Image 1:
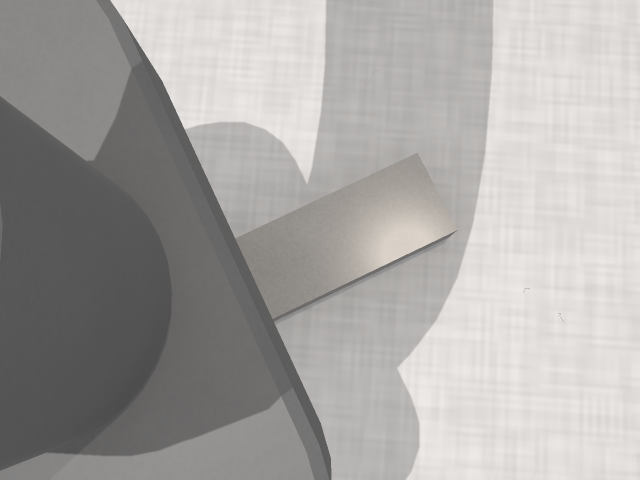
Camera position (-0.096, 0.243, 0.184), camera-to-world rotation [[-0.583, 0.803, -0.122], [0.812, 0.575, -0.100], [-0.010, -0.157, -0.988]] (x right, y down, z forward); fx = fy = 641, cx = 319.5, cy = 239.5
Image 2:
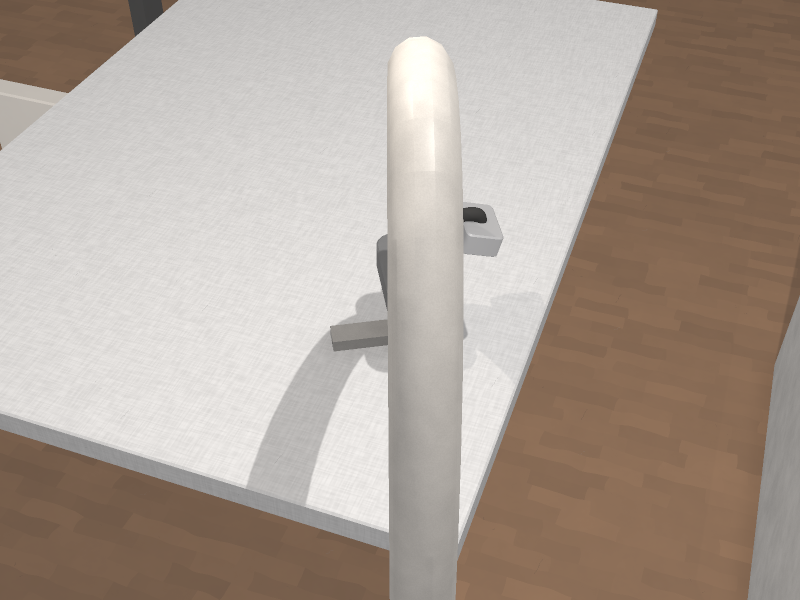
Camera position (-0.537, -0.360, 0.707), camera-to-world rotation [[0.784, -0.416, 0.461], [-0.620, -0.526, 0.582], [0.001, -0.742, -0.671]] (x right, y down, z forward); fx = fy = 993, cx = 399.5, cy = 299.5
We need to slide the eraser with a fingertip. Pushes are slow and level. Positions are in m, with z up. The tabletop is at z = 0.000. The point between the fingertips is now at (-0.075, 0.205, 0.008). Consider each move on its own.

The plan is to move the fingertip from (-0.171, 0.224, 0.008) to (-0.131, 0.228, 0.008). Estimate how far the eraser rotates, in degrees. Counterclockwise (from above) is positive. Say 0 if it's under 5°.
-16

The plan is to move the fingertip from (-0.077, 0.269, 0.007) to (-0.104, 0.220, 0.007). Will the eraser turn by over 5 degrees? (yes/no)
yes

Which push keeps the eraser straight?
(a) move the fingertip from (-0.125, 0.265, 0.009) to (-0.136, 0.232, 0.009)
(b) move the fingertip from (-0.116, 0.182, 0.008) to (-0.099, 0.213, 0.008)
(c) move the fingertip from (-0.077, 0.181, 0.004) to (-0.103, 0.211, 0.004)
(c)

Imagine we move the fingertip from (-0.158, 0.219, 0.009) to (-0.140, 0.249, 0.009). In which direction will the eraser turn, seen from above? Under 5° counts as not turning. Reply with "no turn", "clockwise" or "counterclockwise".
clockwise

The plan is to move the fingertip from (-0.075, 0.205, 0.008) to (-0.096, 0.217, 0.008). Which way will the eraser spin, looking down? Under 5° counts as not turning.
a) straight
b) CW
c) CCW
a
